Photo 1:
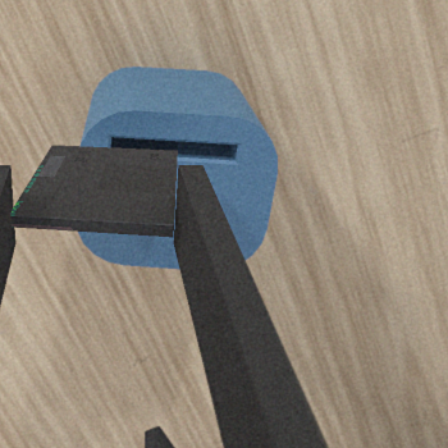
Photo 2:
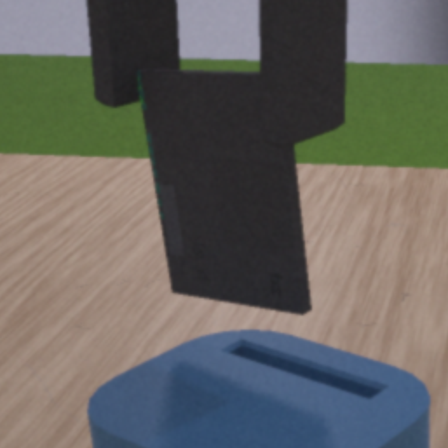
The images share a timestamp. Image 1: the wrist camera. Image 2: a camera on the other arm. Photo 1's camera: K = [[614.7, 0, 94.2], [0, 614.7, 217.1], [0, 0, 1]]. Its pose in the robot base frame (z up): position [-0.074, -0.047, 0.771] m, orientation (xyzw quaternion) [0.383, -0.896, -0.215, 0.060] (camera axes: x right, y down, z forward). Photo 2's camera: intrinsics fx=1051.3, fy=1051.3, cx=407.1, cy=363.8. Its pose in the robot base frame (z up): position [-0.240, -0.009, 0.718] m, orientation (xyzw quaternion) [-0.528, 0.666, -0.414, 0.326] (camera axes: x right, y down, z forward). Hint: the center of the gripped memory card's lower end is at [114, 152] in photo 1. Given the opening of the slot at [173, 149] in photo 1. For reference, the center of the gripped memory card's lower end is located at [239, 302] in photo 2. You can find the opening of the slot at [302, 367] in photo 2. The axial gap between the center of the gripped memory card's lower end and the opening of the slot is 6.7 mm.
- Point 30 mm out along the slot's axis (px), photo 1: [184, 213]
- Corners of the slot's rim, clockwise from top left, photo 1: [111, 138], [238, 145], [235, 161], [110, 153]
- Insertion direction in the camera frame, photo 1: [0.06, -0.43, 0.90]
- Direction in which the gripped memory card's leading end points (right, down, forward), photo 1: [0.14, -0.43, 0.89]
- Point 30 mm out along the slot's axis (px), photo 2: [292, 154]
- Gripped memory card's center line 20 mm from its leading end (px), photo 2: [220, 162]
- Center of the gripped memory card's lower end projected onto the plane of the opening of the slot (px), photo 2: [242, 344]
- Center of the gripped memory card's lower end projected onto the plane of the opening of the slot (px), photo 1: [115, 141]
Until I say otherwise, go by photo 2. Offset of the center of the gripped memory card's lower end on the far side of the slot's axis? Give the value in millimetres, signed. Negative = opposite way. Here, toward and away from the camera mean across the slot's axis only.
+8.6
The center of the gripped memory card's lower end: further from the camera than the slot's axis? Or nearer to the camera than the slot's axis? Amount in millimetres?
8.6 mm further
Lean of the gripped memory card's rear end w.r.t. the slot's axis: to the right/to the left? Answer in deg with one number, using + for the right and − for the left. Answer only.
-3.4
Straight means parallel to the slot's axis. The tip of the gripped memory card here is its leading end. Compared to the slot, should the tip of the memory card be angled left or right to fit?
Left.
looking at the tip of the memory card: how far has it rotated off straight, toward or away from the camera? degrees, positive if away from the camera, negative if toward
-3.0°
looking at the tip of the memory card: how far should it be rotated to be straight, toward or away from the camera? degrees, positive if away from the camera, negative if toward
+3.0°
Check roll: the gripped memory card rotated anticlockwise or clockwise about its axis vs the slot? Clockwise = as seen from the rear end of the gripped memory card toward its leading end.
Anticlockwise
